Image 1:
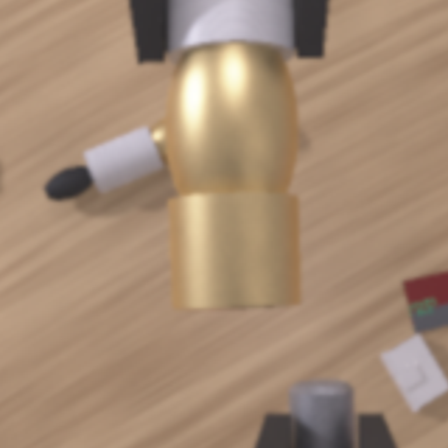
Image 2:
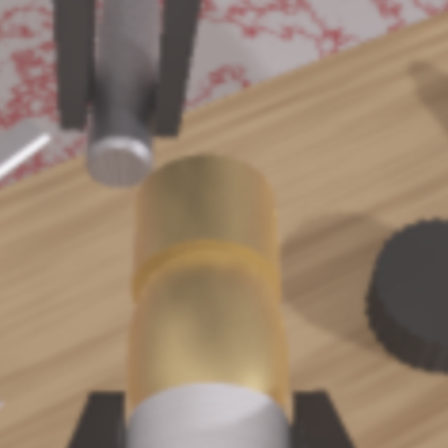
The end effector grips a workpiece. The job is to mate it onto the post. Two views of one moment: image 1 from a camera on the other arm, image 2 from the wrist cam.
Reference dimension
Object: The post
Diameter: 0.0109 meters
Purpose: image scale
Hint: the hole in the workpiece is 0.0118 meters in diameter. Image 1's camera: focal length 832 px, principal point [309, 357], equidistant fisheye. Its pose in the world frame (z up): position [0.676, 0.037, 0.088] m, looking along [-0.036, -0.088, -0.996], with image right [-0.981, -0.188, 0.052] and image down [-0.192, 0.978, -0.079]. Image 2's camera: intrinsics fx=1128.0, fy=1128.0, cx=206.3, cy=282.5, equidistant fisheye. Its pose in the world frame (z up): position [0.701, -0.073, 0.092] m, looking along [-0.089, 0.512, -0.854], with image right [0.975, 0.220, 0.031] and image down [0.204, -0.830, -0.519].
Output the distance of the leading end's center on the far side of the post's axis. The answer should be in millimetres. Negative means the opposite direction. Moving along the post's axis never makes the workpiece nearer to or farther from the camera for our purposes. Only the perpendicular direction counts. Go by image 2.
-5
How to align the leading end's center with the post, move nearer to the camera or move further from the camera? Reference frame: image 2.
Further
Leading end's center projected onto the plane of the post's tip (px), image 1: [239, 390]
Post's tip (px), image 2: [118, 168]
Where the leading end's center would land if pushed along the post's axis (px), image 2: [204, 144]
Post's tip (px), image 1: [321, 382]
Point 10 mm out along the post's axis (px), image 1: [319, 322]
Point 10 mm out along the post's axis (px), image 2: [116, 213]
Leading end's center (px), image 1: [236, 306]
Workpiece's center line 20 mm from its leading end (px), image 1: [233, 179]
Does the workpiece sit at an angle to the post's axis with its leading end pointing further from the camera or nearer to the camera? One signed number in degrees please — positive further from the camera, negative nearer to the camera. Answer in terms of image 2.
0
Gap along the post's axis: 13 mm
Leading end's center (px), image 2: [205, 205]
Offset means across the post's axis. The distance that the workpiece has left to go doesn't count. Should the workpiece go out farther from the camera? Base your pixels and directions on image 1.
Yes
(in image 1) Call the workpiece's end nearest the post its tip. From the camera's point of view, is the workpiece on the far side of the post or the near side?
The near side
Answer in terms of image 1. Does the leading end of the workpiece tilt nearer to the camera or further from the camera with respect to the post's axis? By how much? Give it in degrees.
0°
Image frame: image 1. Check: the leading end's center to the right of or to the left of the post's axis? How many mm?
13 mm left
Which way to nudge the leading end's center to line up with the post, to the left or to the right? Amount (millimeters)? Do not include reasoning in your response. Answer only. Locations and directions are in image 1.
13 mm right
